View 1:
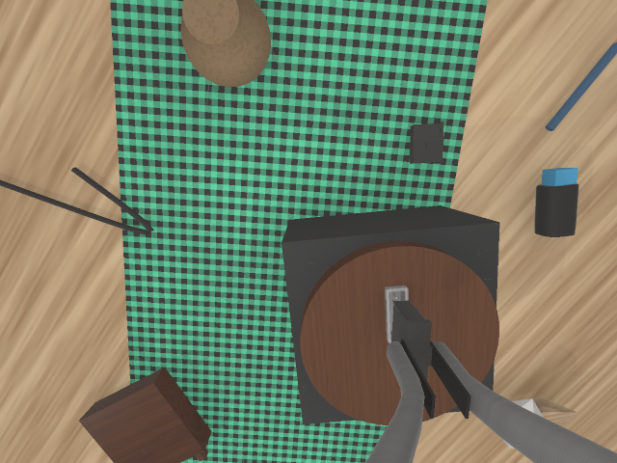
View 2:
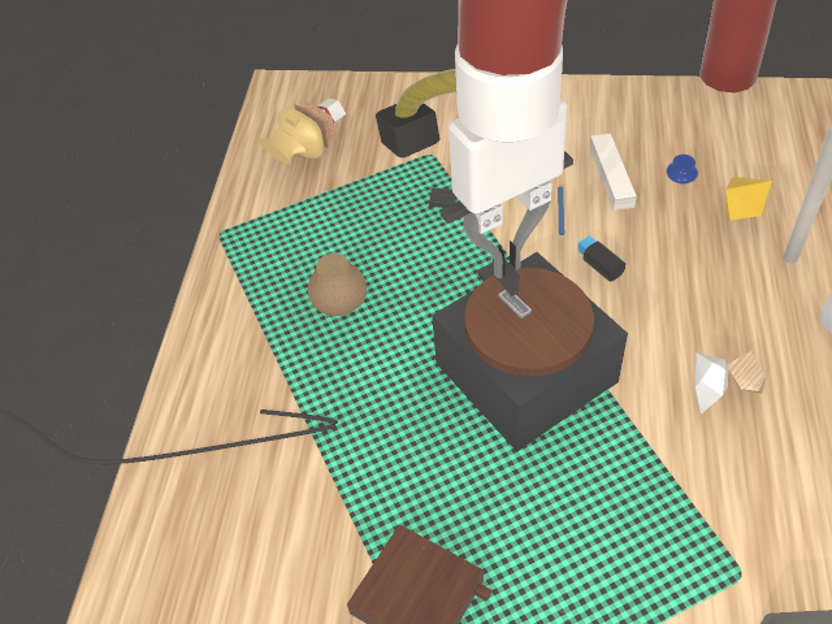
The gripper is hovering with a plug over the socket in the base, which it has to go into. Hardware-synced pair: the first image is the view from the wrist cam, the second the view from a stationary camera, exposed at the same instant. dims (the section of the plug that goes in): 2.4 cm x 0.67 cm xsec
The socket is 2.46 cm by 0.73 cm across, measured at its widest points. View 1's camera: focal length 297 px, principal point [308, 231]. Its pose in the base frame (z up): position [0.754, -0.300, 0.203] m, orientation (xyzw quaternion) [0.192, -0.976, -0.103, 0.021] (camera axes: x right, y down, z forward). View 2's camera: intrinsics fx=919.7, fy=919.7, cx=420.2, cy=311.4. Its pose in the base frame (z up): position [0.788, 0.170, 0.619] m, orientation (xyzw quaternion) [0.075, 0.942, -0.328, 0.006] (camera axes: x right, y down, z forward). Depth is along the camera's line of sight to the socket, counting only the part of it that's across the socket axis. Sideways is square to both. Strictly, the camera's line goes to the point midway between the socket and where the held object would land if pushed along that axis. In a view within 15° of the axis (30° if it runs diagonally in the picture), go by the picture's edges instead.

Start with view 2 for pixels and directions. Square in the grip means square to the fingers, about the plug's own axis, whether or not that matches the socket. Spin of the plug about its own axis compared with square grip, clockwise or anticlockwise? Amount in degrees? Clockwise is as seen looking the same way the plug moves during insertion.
0 deg
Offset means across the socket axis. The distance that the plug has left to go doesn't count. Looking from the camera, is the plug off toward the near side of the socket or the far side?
Far side
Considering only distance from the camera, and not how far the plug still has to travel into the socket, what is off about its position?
It is too far from the camera
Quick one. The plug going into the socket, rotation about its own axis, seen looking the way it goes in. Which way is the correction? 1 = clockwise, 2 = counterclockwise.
2
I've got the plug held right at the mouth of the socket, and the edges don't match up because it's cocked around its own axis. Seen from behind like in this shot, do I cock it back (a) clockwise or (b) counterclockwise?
b
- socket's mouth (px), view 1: [397, 316]
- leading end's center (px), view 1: [400, 328]
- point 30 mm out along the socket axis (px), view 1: [422, 356]
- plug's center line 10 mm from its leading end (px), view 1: [409, 342]
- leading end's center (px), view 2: [506, 284]
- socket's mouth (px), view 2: [514, 302]
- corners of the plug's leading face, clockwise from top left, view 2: [493, 276], [501, 272], [519, 293], [511, 297]
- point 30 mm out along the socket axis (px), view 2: [515, 276]
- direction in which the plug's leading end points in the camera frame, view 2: [0.06, 0.63, 0.77]
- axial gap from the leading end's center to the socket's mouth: 19.0 mm
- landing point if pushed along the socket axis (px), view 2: [506, 300]
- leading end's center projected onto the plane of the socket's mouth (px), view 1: [387, 306]
